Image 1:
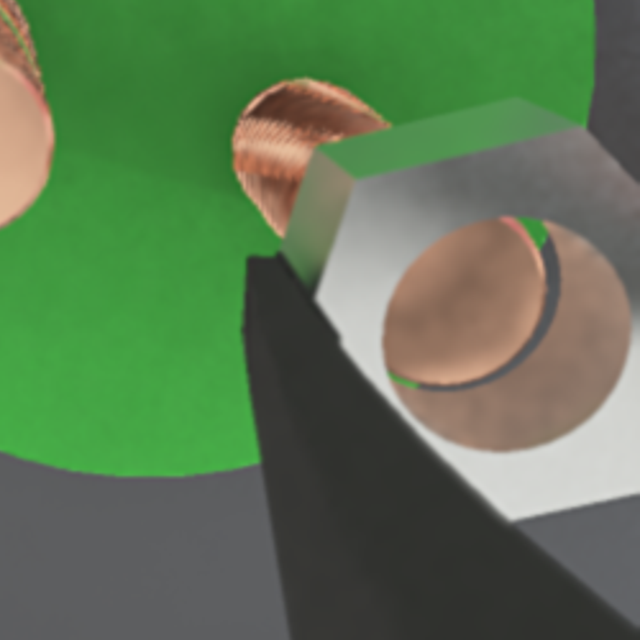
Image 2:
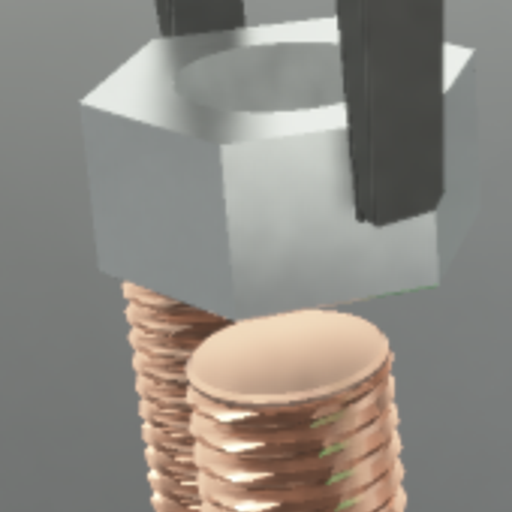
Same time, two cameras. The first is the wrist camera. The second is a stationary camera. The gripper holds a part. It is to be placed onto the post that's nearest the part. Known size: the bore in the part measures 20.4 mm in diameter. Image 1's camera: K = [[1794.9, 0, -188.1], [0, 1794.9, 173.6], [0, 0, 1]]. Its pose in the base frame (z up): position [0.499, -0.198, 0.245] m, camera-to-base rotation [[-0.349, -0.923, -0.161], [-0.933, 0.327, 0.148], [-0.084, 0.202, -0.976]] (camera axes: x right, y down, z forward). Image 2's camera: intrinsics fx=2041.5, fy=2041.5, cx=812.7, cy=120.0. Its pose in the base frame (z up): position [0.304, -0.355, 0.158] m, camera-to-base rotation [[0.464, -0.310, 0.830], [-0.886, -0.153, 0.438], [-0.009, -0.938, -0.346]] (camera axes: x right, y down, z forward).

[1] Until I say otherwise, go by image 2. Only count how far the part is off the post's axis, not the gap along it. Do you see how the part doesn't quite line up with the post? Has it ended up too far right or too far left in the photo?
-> It's ended up too far right.

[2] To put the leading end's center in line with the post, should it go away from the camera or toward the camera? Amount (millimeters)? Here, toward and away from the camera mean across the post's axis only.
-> toward, 4 mm

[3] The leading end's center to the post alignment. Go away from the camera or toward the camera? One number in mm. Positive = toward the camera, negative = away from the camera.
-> 4

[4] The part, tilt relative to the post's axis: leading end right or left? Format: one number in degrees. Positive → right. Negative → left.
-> -1.4
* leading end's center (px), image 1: (448, 286)
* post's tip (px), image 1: (447, 295)
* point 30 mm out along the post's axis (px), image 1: (542, 393)
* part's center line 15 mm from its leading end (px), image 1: (498, 330)
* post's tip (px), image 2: (287, 350)
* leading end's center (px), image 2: (297, 240)
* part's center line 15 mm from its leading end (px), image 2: (286, 95)
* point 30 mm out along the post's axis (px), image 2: (255, 56)
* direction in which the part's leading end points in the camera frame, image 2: [-0.02, 0.94, 0.35]
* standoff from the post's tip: 10 mm
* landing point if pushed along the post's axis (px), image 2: (307, 331)
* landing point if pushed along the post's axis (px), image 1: (422, 260)

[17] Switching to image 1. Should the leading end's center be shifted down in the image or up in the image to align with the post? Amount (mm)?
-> down, 4 mm
